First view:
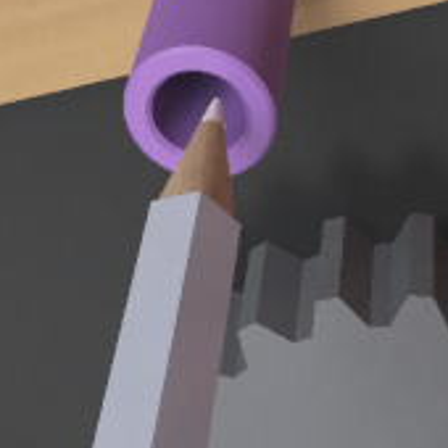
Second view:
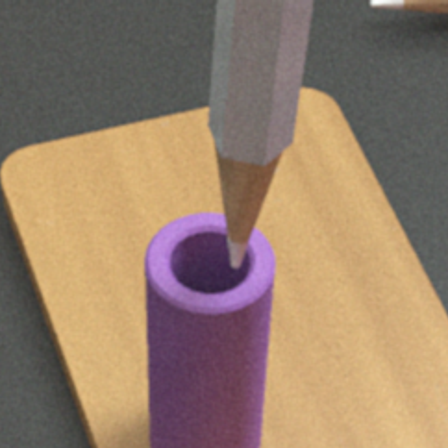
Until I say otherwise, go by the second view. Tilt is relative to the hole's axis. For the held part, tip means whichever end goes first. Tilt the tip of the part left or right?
Right
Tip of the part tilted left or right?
Left
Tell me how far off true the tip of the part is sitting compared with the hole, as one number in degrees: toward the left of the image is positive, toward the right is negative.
2.3°
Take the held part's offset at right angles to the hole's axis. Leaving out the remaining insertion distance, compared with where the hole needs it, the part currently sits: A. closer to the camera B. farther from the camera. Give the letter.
A
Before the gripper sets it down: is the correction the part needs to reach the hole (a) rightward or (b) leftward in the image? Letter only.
b
